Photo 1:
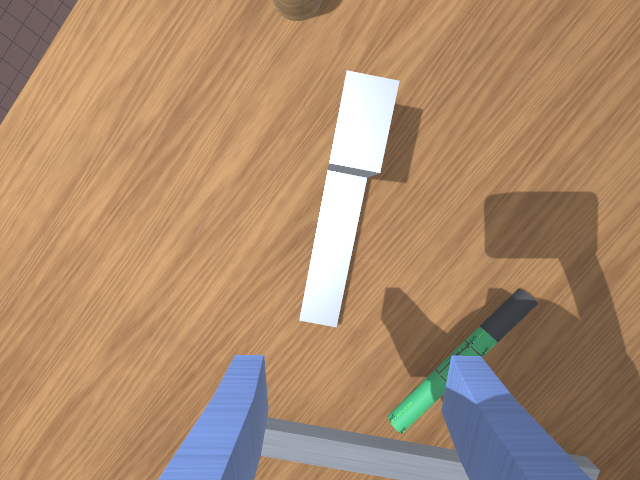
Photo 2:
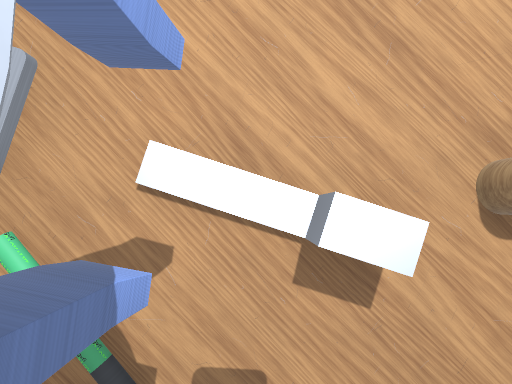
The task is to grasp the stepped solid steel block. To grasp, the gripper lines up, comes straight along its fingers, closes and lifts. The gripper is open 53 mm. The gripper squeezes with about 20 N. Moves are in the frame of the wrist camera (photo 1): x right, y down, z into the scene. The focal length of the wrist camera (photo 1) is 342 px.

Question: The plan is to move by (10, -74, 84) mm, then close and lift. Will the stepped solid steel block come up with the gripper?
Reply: No
